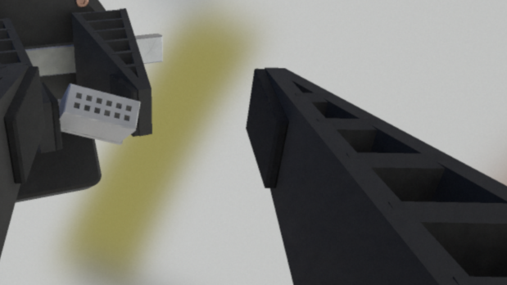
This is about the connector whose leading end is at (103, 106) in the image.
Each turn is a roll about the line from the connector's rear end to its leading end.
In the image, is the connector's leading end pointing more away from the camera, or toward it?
toward
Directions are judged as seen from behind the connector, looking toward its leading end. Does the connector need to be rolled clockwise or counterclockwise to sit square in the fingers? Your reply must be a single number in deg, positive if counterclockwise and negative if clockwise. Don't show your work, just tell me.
-23
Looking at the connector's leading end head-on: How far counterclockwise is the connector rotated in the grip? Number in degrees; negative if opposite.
-23
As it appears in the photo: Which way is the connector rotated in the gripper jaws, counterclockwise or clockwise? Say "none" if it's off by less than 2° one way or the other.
clockwise
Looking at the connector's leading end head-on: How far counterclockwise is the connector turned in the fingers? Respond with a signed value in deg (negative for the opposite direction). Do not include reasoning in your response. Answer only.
-23
